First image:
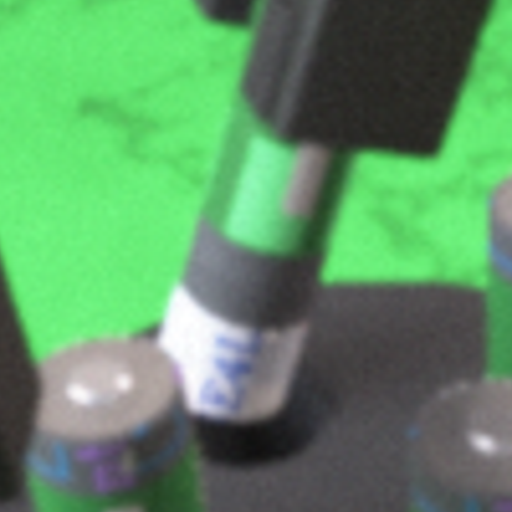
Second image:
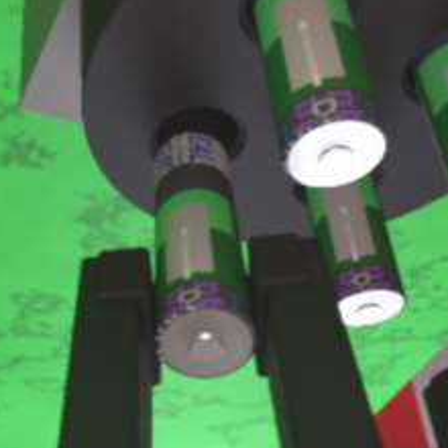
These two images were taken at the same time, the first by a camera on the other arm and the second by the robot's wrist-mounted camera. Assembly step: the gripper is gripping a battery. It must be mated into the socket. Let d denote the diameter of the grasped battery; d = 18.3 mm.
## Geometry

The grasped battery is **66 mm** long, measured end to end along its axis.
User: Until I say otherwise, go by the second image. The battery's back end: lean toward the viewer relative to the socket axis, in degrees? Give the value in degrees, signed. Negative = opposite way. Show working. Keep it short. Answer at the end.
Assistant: If it were straight, the battery would be seen about 50° from end-on
It's seen about 29° from end-on
Its back end leans 50 - 29 = 21° toward the viewer, so its tip points away from the viewer
Answer: +21

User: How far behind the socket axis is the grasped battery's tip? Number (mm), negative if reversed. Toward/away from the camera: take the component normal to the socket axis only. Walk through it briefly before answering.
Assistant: The second image: tip at (191, 165), socket at (197, 141)
The first image: tip at (219, 382), socket at (252, 408)
Let g be the gap along the axis, d the offset away from the second image's camera, and s the offset to the right in the second image
s ≈ -2.3 mm
In the second image it looks 5.6 mm out along the axis: 0.75 g + 0.66 d + 0.01 s = 5.6
In the first image it looks -4.1 mm across the axis (right is positive): -0.98 d + 0.19 s = -4.1
Solving: g = 4.2 mm, d = 3.7 mm
Answer: +3.7

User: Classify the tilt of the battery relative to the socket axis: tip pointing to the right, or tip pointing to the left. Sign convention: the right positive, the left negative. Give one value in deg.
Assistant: +1
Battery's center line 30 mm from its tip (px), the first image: (276, 195)
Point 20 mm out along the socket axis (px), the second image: (205, 206)
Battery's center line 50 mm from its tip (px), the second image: (201, 291)
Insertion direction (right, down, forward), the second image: [-0.05, -0.86, 0.50]
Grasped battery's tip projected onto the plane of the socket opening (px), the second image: (189, 153)
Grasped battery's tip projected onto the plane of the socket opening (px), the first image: (222, 404)

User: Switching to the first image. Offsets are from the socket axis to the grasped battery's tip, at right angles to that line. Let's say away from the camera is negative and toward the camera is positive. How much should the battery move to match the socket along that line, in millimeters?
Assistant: +1.6 mm

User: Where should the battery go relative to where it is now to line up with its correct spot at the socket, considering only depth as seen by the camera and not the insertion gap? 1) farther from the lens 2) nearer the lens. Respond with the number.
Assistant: 2
